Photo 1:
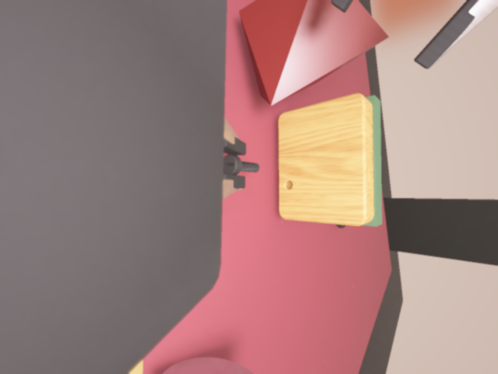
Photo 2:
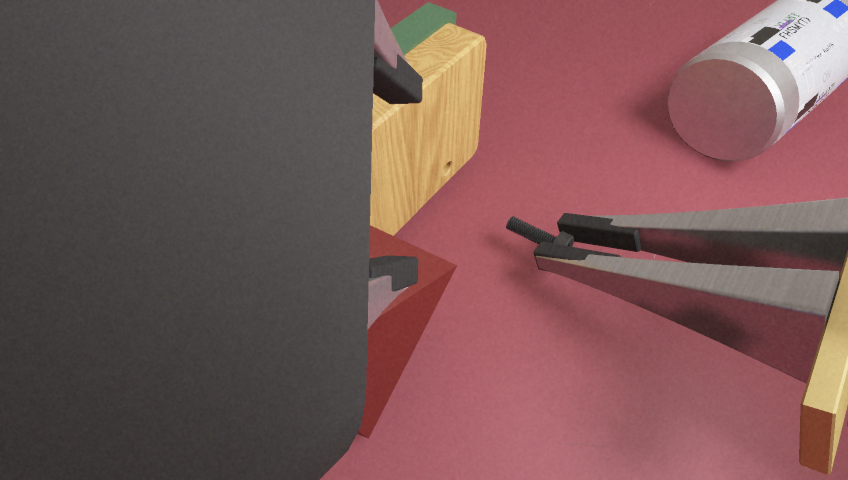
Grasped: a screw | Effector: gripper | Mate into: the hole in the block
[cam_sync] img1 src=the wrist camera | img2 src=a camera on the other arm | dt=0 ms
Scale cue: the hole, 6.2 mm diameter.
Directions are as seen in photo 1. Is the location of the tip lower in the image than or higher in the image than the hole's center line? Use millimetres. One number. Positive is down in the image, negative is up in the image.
-10.3
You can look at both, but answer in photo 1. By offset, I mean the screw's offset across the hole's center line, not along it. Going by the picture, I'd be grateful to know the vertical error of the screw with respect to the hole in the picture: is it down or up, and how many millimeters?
Up, 10.3 mm
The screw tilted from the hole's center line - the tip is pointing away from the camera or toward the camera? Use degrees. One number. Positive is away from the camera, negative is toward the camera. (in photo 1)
+4
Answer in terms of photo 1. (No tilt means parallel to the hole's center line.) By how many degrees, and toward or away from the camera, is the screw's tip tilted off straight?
4 degrees, away from the camera.
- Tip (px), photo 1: [256, 167]
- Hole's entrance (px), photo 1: [288, 185]
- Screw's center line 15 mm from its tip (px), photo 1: [240, 166]
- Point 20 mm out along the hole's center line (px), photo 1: [272, 184]
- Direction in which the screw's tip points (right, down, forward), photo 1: [0.61, 0.00, 0.79]
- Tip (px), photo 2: [509, 222]
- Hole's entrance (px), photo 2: [447, 168]
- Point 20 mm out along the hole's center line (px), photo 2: [485, 188]
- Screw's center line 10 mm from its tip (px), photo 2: [531, 233]
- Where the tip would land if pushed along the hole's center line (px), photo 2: [433, 181]
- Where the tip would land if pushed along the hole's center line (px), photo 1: [289, 171]
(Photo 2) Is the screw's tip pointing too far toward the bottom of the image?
Yes
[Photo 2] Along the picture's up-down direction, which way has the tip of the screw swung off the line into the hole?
Downward
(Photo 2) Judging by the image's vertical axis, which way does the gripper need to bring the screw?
Up
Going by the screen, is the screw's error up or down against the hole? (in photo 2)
The error is down on the screen.
